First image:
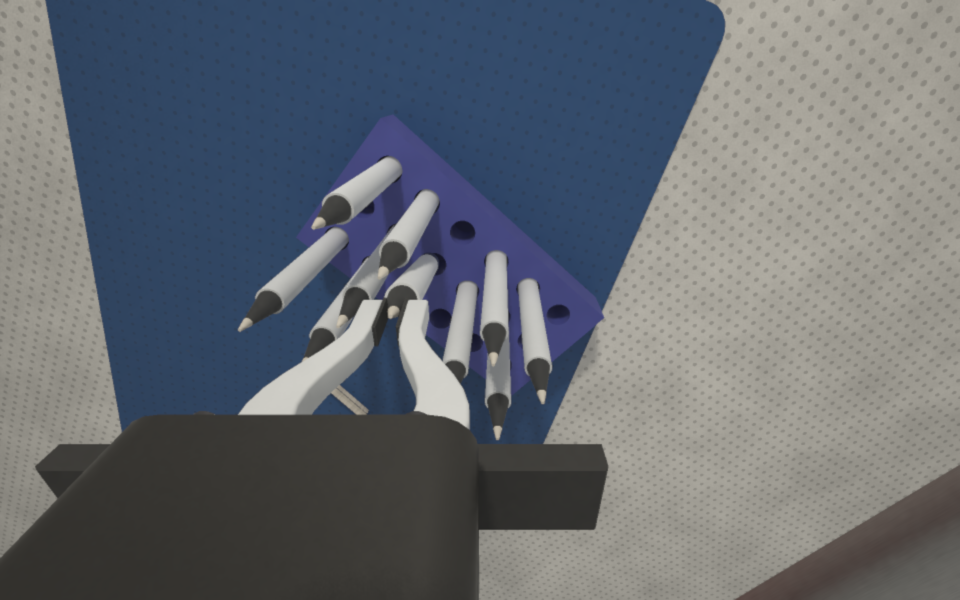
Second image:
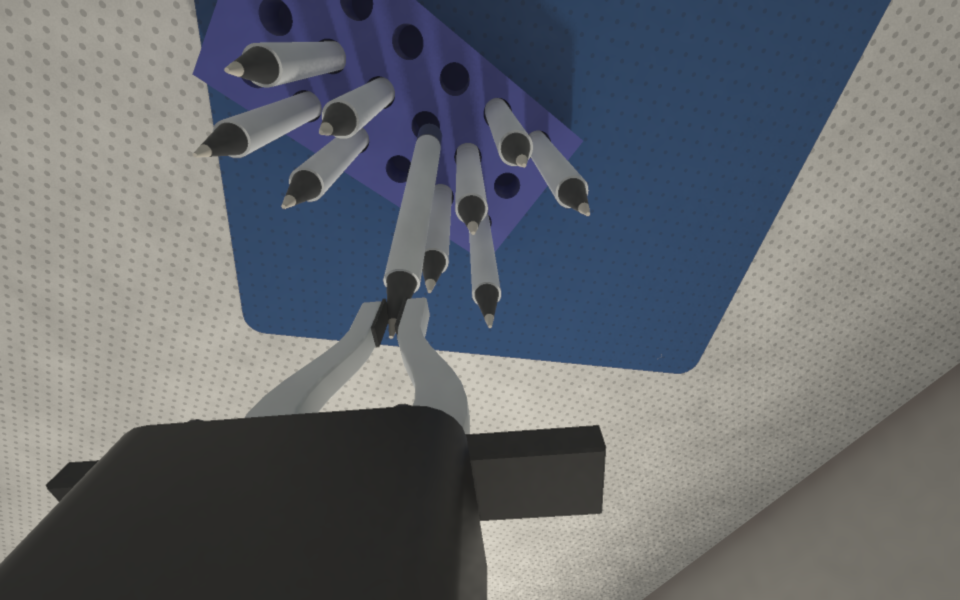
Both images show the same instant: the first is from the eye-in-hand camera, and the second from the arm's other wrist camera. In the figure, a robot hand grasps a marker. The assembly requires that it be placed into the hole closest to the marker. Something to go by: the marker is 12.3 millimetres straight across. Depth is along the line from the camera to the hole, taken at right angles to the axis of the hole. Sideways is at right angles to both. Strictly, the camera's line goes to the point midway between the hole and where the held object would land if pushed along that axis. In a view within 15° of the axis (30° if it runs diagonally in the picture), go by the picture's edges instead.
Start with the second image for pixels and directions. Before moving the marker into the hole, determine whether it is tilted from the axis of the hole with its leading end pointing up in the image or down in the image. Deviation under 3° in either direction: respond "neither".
up
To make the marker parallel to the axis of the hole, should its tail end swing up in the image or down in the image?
up
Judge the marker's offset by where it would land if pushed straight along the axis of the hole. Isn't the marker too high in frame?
No
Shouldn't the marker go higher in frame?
Yes
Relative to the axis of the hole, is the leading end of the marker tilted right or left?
right
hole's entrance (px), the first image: (434, 264)
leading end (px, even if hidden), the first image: (428, 262)
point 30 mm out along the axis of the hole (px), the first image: (426, 284)
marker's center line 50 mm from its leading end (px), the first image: (420, 274)
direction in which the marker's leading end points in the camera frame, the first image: [-0.04, -0.22, 0.98]
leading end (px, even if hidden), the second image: (430, 134)
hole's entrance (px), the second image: (425, 126)
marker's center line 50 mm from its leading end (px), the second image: (420, 186)
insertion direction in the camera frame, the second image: [-0.04, -0.53, 0.85]
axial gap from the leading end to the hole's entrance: 5.5 mm
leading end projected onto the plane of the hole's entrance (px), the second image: (431, 132)
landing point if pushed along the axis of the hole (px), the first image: (430, 259)
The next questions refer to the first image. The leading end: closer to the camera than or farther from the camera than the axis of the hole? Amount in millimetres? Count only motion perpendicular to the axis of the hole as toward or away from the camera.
closer, 2.2 mm
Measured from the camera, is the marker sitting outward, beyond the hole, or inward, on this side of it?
Inward
